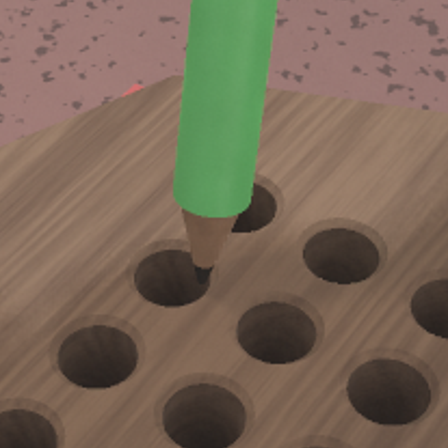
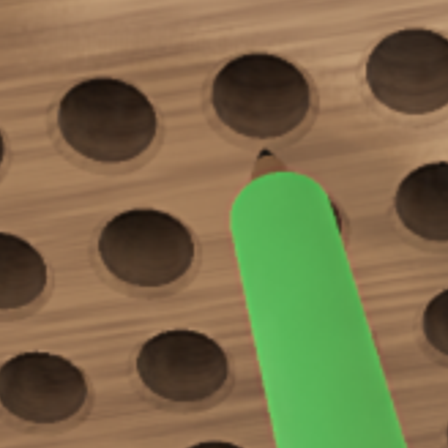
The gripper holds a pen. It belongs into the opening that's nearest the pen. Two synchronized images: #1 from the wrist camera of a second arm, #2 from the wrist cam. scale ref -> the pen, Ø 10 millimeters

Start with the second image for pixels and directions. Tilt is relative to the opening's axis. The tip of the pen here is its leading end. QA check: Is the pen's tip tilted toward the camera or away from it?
The tip is tilted 6° away from the camera.
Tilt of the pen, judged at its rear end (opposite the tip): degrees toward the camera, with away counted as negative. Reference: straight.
6°
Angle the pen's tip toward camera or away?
toward
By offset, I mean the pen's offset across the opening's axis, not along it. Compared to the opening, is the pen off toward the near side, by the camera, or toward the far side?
Toward the far side, 5.0 mm.
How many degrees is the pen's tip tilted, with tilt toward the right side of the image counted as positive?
-10°
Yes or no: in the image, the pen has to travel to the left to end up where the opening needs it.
Yes
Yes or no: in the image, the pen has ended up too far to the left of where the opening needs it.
No
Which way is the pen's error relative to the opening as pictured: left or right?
Right
